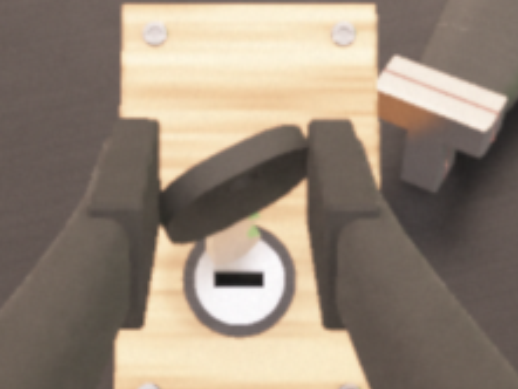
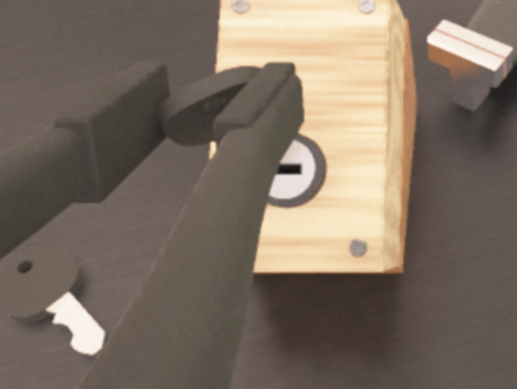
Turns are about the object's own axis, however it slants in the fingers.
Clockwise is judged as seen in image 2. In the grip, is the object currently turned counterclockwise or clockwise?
counterclockwise
